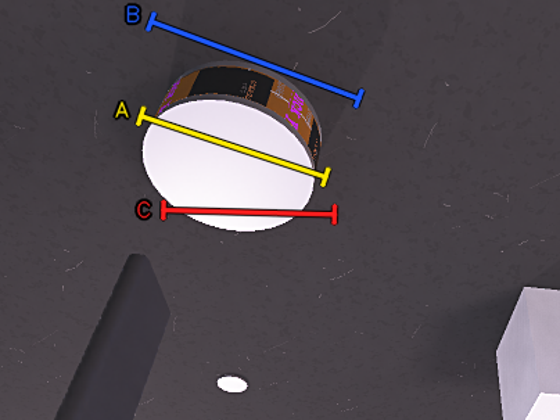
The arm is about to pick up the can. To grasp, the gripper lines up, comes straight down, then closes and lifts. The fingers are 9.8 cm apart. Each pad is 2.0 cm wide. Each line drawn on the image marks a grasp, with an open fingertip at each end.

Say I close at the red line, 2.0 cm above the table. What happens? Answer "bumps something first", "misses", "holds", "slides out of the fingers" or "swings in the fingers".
slides out of the fingers
